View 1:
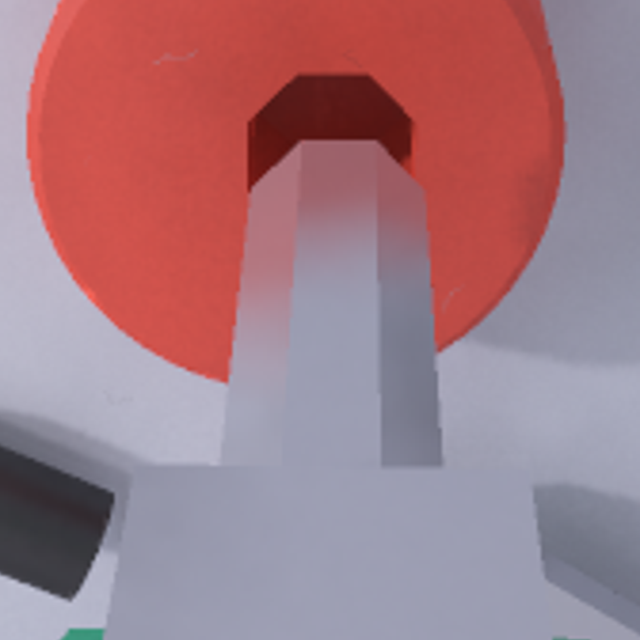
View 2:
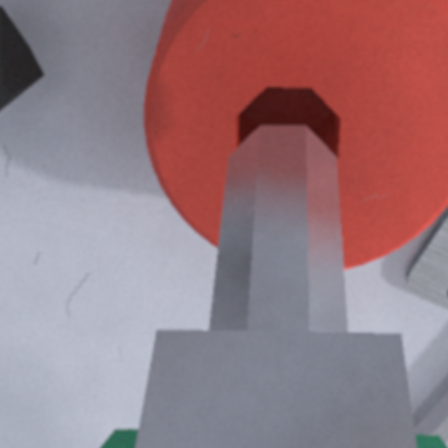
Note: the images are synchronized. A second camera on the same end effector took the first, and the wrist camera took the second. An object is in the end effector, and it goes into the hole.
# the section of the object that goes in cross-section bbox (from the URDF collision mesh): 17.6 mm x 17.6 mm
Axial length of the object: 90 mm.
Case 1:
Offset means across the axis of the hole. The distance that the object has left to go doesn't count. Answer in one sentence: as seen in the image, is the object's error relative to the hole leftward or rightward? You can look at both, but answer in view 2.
Its error is leftward.
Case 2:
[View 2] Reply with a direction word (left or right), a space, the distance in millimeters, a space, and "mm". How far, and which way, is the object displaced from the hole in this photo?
left 0.8 mm
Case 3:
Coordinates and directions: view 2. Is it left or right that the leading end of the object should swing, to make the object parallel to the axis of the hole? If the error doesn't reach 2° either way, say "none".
none
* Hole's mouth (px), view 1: (331, 157)
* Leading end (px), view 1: (336, 223)
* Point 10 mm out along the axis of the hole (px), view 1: (330, 198)
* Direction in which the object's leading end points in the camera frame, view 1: [0.06, -0.68, 0.73]
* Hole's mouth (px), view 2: (287, 139)
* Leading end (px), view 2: (281, 177)
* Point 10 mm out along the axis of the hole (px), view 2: (286, 165)
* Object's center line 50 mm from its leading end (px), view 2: (277, 358)
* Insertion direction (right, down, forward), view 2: [0.06, -0.68, 0.73]
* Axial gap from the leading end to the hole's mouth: 15.1 mm
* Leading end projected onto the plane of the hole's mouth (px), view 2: (282, 137)
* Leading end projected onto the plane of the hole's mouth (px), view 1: (338, 160)
